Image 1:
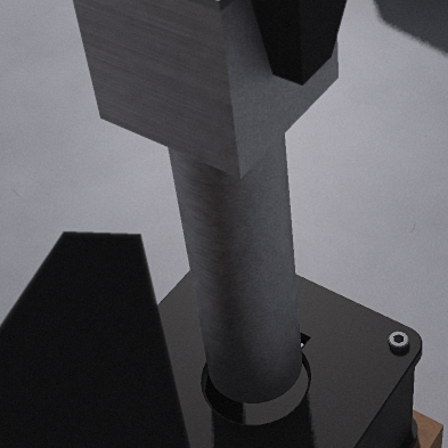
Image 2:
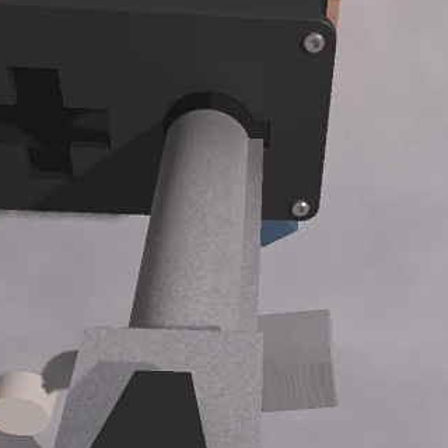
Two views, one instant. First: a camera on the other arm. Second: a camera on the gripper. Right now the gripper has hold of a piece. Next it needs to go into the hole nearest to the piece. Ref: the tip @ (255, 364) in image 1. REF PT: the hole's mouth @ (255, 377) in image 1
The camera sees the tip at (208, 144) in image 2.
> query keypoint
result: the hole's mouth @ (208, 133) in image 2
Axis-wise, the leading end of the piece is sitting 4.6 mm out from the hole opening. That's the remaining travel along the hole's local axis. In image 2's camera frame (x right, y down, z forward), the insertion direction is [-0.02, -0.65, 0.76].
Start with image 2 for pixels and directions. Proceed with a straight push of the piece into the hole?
Yes. It's lined up and straight, so slide it straight in.
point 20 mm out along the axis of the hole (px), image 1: (248, 321)
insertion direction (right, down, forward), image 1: [0.06, 0.75, 0.66]
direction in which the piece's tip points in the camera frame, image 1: [0.06, 0.75, 0.66]
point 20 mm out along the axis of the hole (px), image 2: (202, 180)
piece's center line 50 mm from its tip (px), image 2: (190, 281)
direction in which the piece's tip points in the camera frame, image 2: [-0.02, -0.64, 0.76]
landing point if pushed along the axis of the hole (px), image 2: (209, 134)
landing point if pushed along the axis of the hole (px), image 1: (256, 376)
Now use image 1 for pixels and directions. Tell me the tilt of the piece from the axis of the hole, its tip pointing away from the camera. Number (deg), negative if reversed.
-0.1
